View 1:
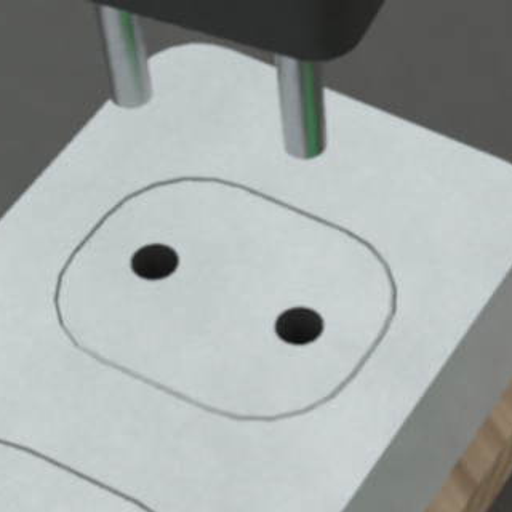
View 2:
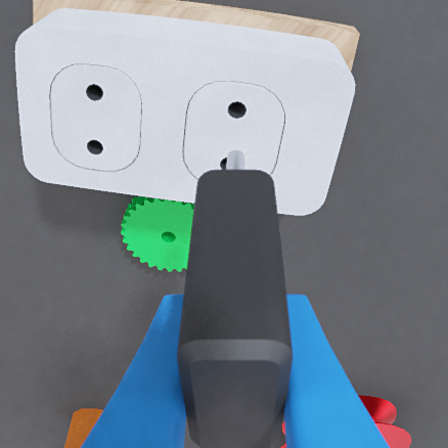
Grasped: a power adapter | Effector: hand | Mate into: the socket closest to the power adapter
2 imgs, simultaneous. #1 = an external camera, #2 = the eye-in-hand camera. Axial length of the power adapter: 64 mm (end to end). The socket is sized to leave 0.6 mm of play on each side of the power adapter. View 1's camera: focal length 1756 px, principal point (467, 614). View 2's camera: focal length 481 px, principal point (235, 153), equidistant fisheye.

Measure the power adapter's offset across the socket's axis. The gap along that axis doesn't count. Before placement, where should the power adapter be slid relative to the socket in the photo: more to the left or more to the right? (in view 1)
It should be slid more to the left.

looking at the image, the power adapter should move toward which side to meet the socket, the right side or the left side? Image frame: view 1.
the left side

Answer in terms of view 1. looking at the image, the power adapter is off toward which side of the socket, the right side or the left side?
the right side

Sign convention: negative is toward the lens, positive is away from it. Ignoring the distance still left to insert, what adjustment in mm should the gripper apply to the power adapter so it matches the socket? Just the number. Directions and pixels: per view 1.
-1

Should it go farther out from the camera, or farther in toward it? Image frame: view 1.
Farther in toward the camera, 1 mm.

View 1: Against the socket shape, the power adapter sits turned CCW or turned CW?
CCW
